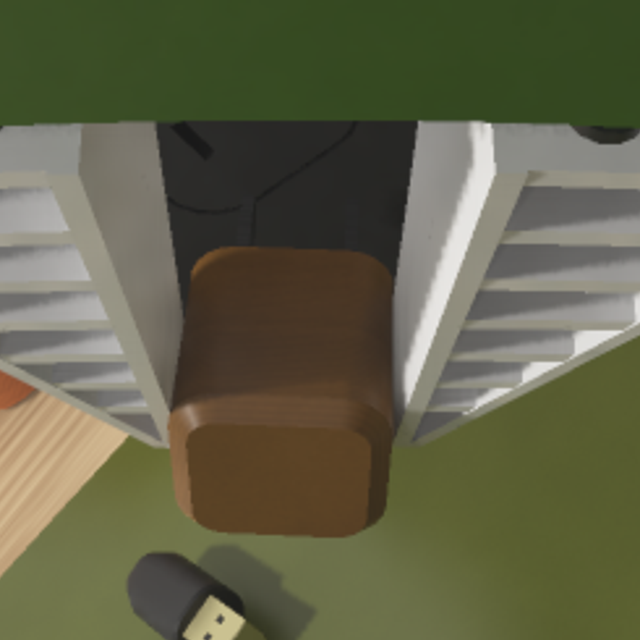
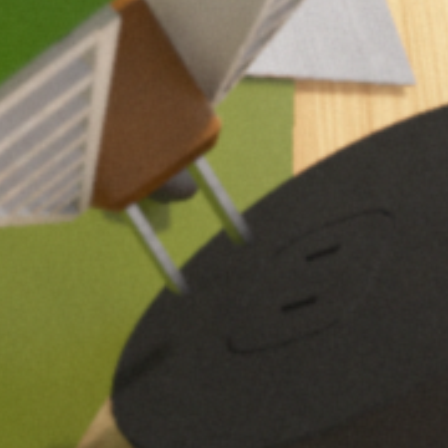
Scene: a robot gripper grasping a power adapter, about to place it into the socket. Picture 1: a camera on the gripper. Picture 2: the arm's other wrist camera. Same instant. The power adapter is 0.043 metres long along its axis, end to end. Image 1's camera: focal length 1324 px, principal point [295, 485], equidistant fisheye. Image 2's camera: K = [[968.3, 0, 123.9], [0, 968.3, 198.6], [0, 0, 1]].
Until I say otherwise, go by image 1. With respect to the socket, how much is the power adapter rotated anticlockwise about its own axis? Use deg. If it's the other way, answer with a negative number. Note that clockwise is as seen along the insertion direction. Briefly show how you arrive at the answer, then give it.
Across its tip, its midline runs from [243, 211] to [358, 215]
Matched to the socket, that would run from [257, 239] to [346, 186]
So it's rolled about 40° clockwise
So: -40

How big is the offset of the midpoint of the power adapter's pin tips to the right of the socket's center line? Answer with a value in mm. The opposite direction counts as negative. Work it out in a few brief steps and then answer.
Tip at [300, 213], socket at [232, 112]
Gap along the axis ≈ 6.9 mm
Pushed straight in, it lands at [300, 181]
Its miss has a component of 69.7 px to the right
Scale that way ≈ 7.99 px/mm
Offset = 69.7 / 7.99 = 8.7 mm
So: +8.7

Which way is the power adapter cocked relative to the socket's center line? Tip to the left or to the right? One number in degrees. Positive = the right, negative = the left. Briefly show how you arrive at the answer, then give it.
Tip at [300, 213]
30 mm back along its center line: [286, 390]
If it were straight, that would be at [303, 381]
The difference has a component of 16.7 px to the left
At about 9.3 px/mm, that's 16.7 / 9.3 = 1.8 mm
Its rear end leans asin(1.8 / 30) = 3° that way, so its tip points to the right
So: +3

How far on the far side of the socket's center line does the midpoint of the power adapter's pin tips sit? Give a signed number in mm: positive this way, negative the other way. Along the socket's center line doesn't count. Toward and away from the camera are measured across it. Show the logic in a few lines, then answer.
Image 1: tip at [300, 213], socket at [232, 112]
Image 2: tip at [214, 268], socket at [309, 278]
Let g be the gap along the axis, d the offset away from image 1's camera, and s the offset to the right in image 1
s ≈ 8.7 mm
In image 1 it looks 11.9 mm out along the axis: 0.54 g + 0.84 d - 0.04 s = 11.9
In image 2 it looks 9.4 mm out along the axis: 0.91 g + 0.39 d - 0.11 s = 9.4
Solving: g = 7.1 mm, d = 10.0 mm
So: +10.0

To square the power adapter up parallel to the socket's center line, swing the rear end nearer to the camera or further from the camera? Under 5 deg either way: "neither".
neither

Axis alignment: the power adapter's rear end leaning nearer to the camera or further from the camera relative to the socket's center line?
further
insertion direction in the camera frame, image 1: [-0.01, -0.75, 0.66]
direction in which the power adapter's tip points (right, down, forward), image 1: [0.06, -0.78, 0.63]
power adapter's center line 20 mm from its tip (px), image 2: [145, 160]
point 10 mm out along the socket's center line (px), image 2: [273, 225]
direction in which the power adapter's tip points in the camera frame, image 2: [0.54, 0.82, 0.19]
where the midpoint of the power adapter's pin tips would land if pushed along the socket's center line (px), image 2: [238, 301]

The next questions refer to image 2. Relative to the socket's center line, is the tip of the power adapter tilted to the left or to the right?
left

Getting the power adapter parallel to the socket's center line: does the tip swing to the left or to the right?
right
